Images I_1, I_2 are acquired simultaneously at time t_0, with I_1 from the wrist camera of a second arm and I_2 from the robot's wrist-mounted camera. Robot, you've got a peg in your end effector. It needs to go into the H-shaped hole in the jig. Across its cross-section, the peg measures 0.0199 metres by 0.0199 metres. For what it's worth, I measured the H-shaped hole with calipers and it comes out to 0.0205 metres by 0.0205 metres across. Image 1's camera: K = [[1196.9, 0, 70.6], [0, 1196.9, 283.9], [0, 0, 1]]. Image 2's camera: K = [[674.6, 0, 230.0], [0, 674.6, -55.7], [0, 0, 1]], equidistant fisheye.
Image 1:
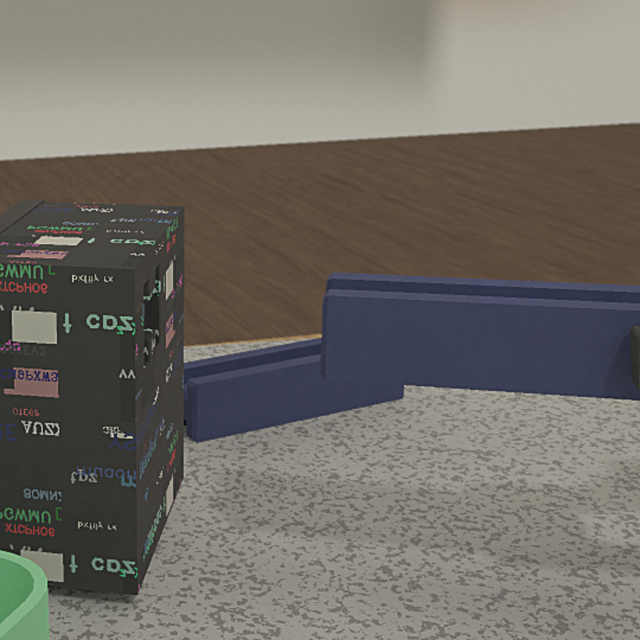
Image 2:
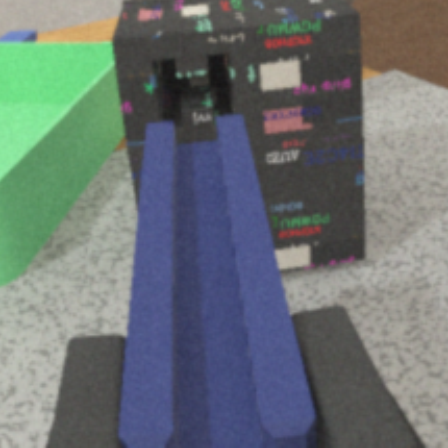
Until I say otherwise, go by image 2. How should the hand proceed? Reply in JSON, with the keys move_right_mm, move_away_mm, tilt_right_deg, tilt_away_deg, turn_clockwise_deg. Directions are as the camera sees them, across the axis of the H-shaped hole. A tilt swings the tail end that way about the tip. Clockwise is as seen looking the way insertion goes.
{"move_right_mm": 0.1, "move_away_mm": 0.2, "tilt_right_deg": 0, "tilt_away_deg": 0, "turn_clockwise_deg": 0}
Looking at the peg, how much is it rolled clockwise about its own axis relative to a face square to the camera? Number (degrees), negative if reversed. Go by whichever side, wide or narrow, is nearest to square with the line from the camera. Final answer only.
-2
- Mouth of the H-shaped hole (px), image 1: [152, 316]
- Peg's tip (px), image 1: [323, 324]
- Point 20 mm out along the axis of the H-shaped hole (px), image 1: [235, 320]
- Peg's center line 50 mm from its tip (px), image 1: [553, 337]
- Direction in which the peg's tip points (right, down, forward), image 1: [-0.97, -0.05, 0.25]
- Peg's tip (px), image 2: [199, 158]
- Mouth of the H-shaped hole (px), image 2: [194, 92]
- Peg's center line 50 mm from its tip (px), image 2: [210, 303]
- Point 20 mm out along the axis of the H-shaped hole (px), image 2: [197, 122]
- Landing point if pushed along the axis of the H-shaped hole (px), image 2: [194, 92]
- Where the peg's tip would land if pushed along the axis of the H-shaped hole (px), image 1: [152, 315]
